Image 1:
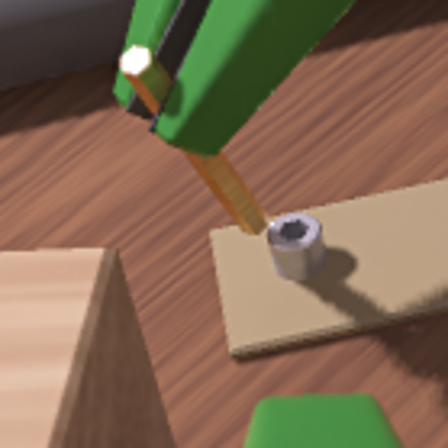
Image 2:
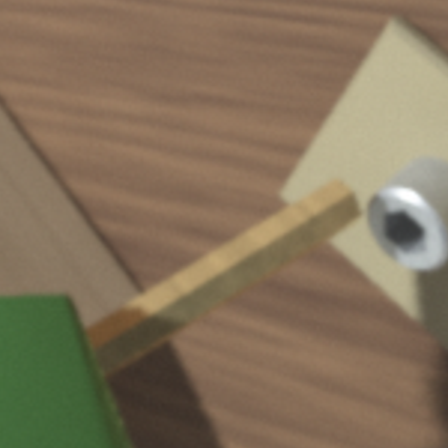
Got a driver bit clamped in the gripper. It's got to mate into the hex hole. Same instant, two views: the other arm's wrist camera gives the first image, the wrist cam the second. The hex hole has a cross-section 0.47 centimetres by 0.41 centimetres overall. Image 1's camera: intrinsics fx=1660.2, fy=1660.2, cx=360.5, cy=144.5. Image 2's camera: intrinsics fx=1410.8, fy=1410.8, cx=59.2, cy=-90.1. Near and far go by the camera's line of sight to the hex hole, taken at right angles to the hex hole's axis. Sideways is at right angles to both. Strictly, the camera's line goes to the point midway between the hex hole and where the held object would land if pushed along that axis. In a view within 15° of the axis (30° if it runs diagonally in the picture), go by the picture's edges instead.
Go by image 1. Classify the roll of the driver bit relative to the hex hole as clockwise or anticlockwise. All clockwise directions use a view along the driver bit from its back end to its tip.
Anticlockwise

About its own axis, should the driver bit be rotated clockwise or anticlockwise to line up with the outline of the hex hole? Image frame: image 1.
Clockwise

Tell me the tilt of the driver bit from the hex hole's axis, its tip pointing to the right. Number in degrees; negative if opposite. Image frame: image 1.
13

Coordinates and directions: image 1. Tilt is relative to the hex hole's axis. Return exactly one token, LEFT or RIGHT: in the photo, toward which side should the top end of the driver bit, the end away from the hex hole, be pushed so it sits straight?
RIGHT

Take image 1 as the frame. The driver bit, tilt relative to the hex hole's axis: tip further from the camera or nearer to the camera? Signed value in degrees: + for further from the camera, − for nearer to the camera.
18

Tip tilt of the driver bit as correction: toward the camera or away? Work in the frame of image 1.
As correction, the tip should be tilted 18° toward the camera.
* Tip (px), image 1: [255, 223]
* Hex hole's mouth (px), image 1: [293, 230]
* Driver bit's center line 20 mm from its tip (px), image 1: [206, 156]
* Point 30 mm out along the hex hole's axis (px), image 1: [258, 61]
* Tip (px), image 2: [348, 198]
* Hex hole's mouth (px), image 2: [404, 232]
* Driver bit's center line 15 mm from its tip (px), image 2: [206, 285]
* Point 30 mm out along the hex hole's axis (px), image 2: [193, 442]
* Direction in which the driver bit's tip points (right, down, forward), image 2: [0.85, -0.42, 0.32]
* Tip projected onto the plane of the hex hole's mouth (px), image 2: [361, 187]
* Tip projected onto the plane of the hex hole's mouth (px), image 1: [257, 234]
